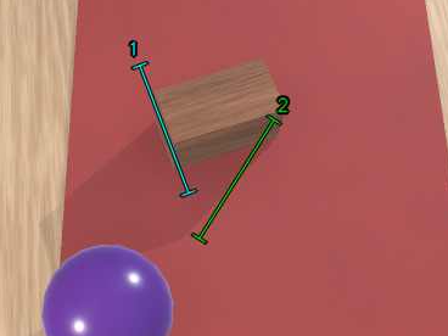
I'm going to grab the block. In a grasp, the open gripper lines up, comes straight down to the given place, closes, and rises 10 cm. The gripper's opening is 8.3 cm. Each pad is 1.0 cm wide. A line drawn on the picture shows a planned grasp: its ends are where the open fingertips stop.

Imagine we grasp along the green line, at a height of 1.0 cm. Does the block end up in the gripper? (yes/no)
no
